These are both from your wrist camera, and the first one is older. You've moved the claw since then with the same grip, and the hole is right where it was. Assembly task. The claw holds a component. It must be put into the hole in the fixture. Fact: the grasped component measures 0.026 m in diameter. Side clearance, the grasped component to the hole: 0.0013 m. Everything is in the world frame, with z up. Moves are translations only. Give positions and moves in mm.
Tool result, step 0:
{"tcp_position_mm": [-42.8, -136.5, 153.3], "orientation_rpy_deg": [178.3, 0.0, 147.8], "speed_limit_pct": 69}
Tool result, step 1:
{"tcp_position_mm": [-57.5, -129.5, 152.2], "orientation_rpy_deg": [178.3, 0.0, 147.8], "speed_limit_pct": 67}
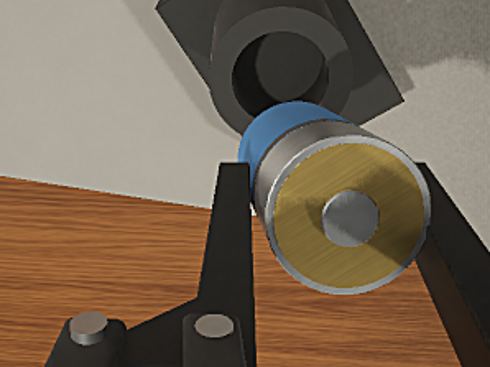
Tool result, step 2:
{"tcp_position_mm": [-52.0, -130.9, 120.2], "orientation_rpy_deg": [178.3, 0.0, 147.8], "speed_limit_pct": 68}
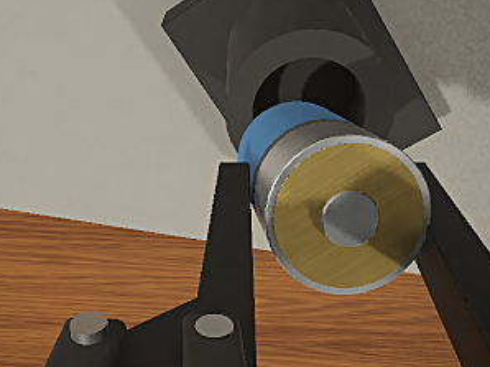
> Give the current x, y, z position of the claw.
[-52.0, -130.9, 120.2]
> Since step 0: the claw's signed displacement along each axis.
[-9.2, 5.6, -33.1]
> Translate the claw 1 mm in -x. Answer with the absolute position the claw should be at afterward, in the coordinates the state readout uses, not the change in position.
[-53.0, -130.9, 120.2]
